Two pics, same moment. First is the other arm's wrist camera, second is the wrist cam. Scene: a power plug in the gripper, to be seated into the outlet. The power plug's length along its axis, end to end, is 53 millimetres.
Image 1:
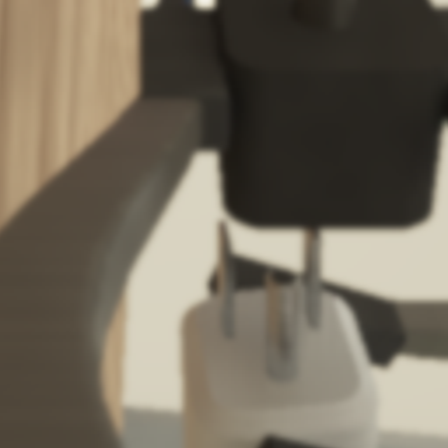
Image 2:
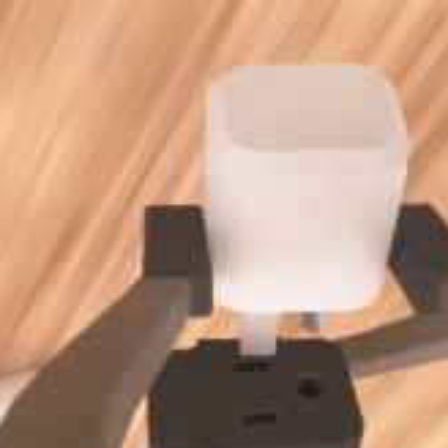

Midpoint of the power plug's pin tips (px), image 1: (275,249)
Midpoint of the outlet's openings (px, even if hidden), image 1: (312,169)
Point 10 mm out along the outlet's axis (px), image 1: (307,230)
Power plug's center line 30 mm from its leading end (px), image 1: (275,411)
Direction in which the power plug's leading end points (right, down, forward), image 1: [-0.05, -0.88, -0.47]
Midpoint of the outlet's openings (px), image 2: (281,388)
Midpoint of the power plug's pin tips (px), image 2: (281,325)
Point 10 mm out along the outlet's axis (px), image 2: (285,354)
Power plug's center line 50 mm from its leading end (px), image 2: (305,118)
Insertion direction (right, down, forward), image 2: [0.02, 0.74, 0.68]
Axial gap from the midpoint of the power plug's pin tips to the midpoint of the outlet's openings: 13.3 mm
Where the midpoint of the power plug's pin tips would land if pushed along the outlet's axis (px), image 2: (277,371)
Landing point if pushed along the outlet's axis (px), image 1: (280,168)
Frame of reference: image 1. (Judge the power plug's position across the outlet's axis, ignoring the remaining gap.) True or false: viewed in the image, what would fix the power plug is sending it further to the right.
True
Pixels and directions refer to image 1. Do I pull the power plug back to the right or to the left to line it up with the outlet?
right
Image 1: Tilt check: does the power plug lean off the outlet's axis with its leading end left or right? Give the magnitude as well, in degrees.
Left, 3 deg
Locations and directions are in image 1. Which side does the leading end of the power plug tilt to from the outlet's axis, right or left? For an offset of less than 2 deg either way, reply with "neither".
Left
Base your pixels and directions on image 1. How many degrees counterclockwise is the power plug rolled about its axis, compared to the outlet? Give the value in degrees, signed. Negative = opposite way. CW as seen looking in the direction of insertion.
-5
